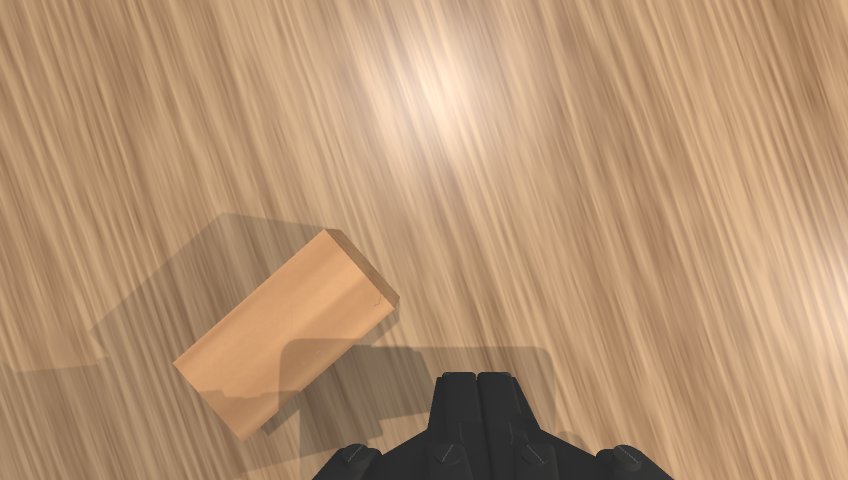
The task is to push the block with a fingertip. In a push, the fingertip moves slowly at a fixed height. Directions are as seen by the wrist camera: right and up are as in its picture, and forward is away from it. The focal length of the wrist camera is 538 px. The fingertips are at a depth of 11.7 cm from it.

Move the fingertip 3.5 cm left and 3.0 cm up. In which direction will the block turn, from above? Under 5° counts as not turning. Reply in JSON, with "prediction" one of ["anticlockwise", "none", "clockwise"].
{"prediction": "anticlockwise"}
